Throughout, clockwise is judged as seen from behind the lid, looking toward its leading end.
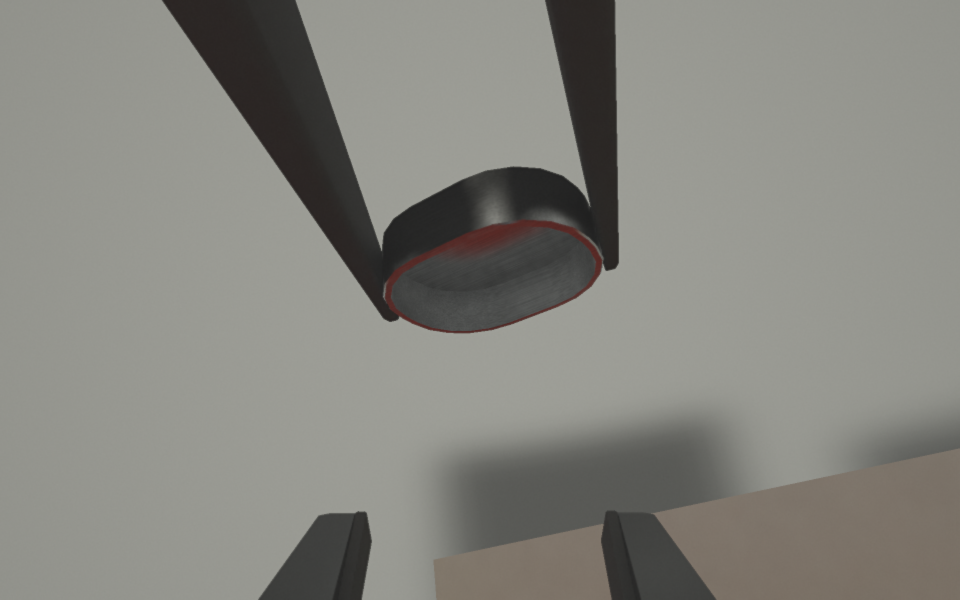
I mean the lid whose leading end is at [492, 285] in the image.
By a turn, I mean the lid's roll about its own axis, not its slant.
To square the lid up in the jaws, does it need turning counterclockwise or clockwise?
Counterclockwise
